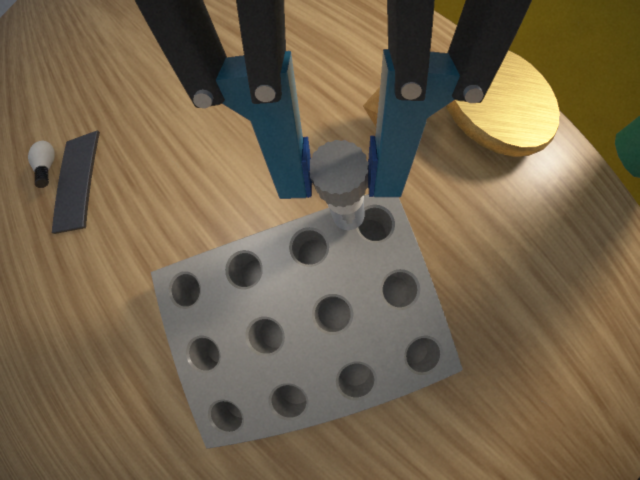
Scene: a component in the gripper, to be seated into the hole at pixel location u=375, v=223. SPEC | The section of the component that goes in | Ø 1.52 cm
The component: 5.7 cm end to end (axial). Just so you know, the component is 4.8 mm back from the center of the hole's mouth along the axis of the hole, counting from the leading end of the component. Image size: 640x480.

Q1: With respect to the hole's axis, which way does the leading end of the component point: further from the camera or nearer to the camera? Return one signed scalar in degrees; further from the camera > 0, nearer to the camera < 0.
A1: +1
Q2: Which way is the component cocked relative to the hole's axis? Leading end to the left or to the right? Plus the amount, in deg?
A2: right, 4°
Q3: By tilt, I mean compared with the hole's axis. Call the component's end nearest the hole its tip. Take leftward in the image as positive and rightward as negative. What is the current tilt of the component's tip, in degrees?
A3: -4°
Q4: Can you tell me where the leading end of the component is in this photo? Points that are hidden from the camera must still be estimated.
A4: (348, 215)
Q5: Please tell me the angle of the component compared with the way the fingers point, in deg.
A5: 17°
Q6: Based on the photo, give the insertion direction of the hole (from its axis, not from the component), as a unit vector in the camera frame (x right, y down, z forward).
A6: [0.04, 0.22, 0.98]
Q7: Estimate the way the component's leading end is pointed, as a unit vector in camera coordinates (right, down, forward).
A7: [0.12, 0.21, 0.97]
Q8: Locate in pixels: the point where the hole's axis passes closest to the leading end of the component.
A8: (376, 221)
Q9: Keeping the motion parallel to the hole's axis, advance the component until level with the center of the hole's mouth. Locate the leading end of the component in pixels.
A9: (348, 218)
